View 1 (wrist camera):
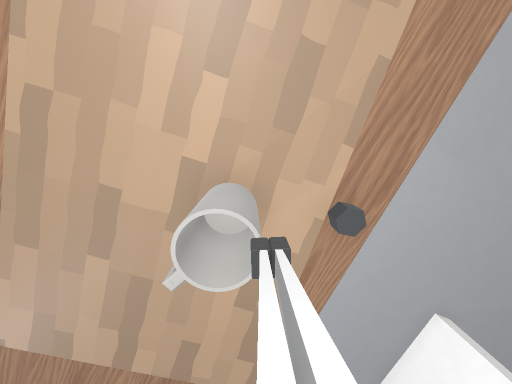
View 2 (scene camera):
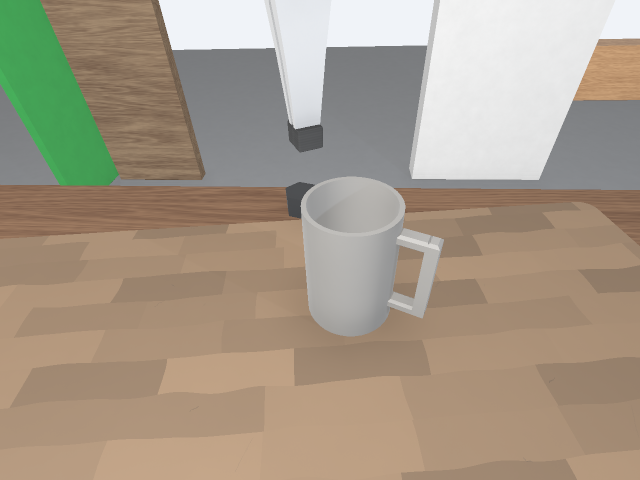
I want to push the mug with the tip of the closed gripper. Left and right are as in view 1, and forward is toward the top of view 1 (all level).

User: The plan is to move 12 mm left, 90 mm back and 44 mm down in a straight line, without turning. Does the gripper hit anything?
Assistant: No
